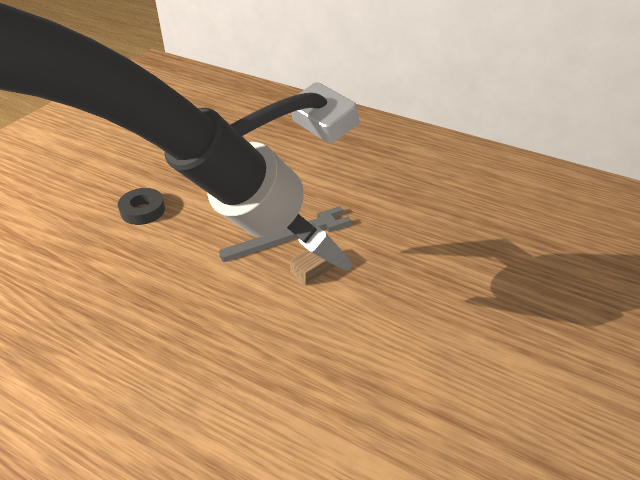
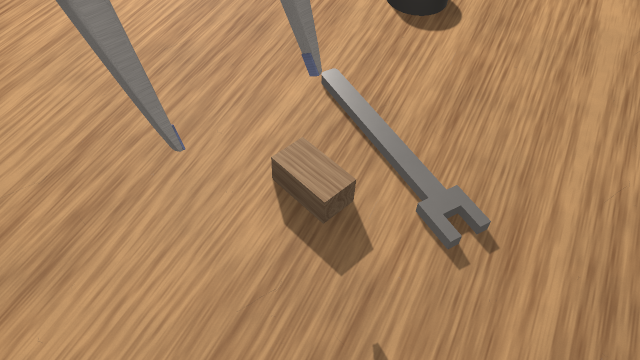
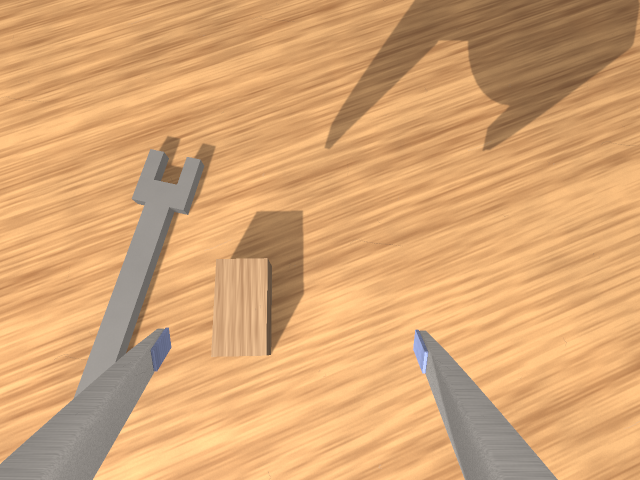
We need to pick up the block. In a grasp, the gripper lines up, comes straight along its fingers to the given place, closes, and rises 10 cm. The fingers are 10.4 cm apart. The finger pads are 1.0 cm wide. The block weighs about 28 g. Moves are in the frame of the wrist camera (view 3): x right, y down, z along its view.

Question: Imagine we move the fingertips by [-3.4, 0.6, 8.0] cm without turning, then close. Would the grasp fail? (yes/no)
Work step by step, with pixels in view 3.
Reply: Open fingertips: [165, 315] and [330, 316]
Their height above the table: 1.1 cm
Way in: clear.
The fingers overlap it by 2.1 cm from their tips.
Width at the pads: 3.1 cm
Once gripped, the pads press on it head-on.
Weight: about 28 g
Center of mass: [244, 307]
The pads can hold that.
Answer: no

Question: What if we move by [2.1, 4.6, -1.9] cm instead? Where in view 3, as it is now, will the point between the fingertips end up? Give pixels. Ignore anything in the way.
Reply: [344, 472]

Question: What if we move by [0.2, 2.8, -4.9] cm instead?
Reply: [287, 472]

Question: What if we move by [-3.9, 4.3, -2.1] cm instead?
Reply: [184, 466]

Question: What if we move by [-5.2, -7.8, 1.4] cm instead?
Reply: [182, 161]

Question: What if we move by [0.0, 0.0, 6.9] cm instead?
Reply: [300, 309]

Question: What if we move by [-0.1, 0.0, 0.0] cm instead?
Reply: [289, 338]

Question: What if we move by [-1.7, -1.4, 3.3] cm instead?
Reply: [264, 293]
